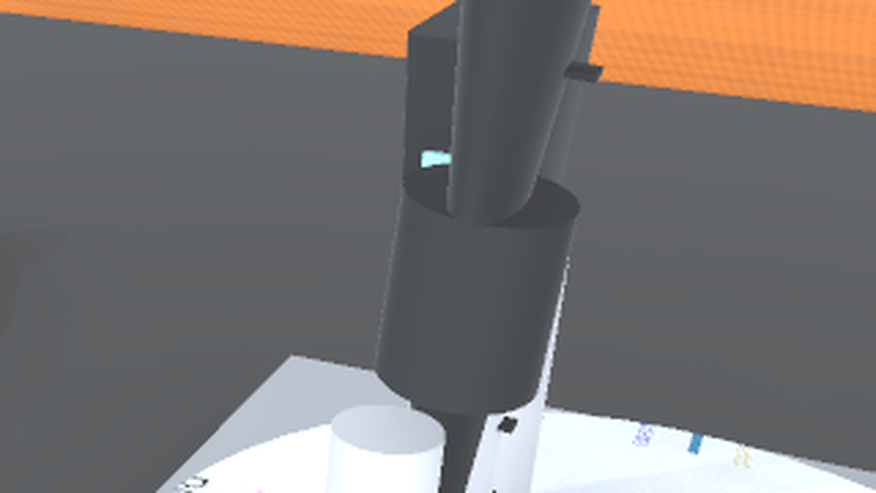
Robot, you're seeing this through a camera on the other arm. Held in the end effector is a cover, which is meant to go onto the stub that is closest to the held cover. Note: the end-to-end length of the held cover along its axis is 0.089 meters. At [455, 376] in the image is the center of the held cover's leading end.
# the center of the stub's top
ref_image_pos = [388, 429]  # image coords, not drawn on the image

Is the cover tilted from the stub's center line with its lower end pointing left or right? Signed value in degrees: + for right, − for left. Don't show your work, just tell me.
-3

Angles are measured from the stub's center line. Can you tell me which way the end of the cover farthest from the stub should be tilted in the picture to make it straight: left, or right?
Left

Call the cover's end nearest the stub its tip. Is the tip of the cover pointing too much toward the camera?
No

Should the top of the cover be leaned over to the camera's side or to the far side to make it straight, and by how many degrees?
To the far side, 3 degrees.

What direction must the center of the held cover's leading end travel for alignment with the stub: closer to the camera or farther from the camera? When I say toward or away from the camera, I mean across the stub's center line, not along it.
closer
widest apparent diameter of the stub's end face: 114 px
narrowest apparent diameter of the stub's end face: 49 px
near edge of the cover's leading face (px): [451, 415]
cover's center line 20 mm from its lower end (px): [487, 208]
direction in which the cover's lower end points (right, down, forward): [-0.07, 0.84, 0.53]

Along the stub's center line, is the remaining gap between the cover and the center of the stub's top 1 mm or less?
no
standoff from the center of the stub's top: 6 mm
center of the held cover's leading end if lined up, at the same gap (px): [393, 377]
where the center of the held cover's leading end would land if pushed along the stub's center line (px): [448, 428]
